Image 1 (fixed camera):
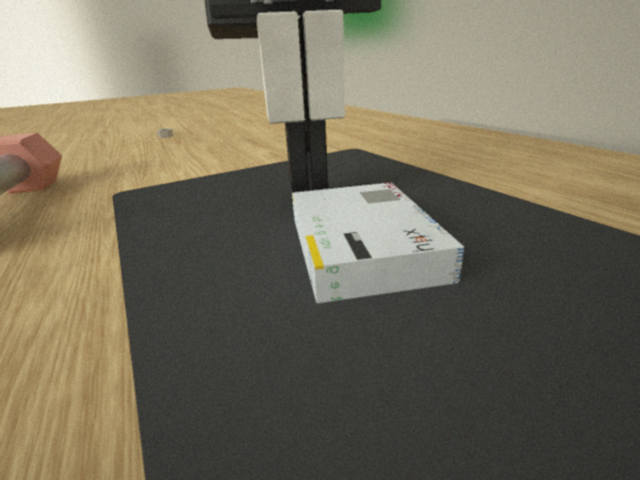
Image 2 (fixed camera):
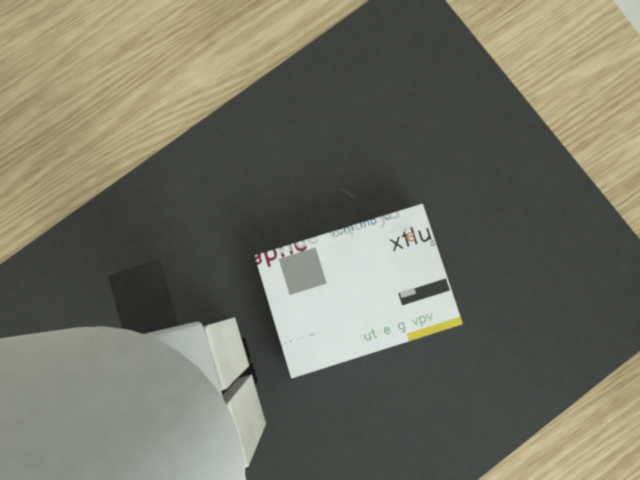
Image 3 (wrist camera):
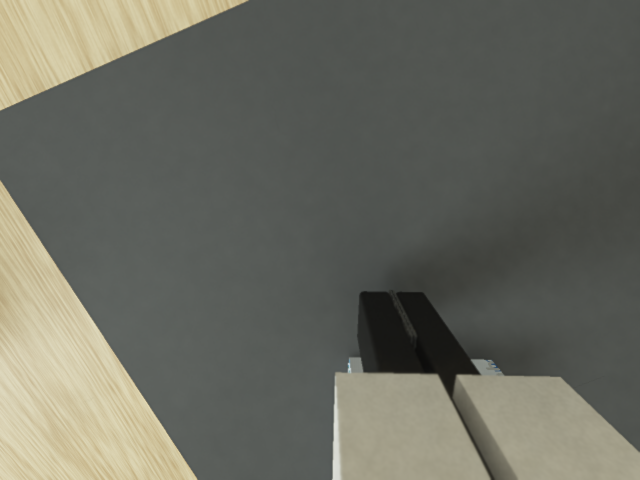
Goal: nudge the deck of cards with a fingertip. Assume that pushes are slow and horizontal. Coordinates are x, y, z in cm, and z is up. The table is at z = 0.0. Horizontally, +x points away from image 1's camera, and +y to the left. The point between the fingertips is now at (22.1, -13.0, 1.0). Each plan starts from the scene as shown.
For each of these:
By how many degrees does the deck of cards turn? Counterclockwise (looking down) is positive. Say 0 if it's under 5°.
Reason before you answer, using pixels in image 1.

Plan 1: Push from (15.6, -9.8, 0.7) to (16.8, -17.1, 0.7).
Center of mass: (361, 230)
Path: (250, 233) to (375, 219)
Looking along the push, its line passes 1.6 cm left of the center of mass.
Pushing on the left turns it clockwise.
Answer: -29

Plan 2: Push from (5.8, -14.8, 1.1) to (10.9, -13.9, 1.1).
Center of mass: (361, 230)
Path: (351, 351) to (323, 268)
Looking along the push, its line passes 2.8 cm left of the center of mass.
Pushing on the left turns it clockwise.
Answer: -8

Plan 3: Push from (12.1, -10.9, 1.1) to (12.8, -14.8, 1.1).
Center of mass: (361, 230)
Path: (259, 257) to (340, 247)
Looking along the push, its line passes 2.0 cm right of the center of mass.
Pushing on the right turns it counterclockwise.
Answer: 15
